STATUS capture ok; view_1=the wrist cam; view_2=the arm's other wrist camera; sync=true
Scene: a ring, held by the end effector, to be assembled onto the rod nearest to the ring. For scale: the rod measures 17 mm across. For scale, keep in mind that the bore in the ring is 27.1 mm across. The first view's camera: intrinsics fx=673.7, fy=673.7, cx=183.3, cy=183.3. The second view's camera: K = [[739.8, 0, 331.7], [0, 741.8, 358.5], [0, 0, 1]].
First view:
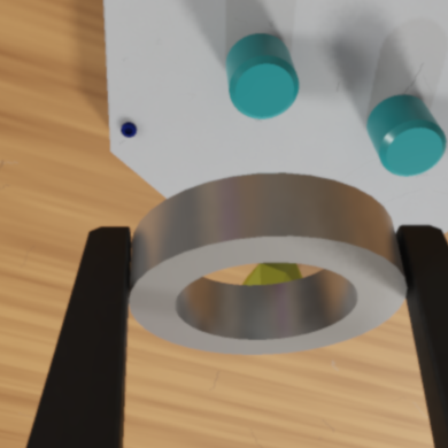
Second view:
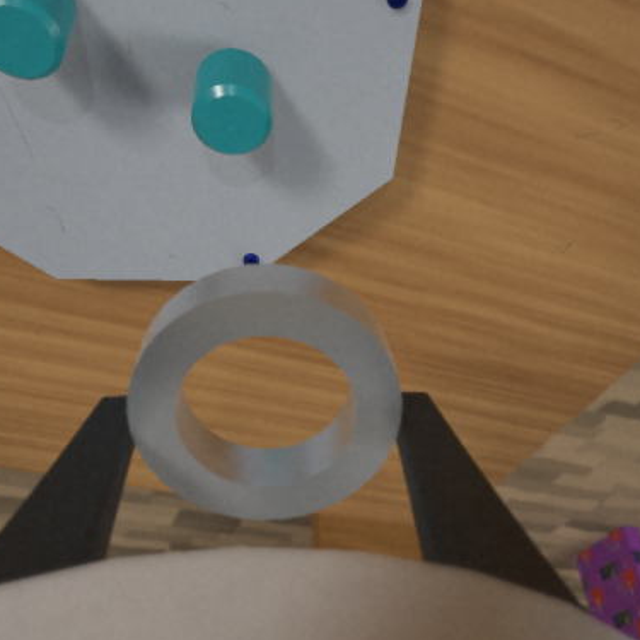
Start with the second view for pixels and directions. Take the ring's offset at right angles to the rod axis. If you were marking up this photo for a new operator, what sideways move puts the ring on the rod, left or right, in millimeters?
Left, 7.8 mm

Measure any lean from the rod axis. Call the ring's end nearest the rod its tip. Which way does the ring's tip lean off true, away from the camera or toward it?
Away

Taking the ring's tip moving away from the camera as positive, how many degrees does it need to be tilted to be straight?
-21.3°

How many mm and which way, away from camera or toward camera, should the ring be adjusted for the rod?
3.6 mm toward the camera.

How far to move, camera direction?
3.6 mm toward the camera.
